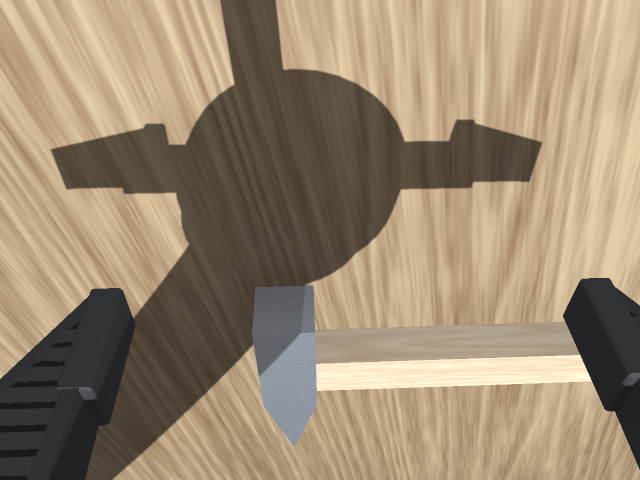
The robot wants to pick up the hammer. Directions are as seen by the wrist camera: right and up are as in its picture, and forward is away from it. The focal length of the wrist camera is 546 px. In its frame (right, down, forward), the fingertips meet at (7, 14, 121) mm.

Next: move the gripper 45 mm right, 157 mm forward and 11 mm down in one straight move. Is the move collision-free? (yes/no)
no

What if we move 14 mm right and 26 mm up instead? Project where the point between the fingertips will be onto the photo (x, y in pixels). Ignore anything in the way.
(415, 186)

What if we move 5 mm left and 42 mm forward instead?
(327, 286)

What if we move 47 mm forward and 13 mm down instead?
(343, 326)

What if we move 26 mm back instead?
(361, 319)

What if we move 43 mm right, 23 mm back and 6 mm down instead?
(598, 348)

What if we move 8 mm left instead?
(316, 302)

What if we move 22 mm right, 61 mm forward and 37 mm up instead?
(406, 170)

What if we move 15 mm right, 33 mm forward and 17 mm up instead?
(396, 228)
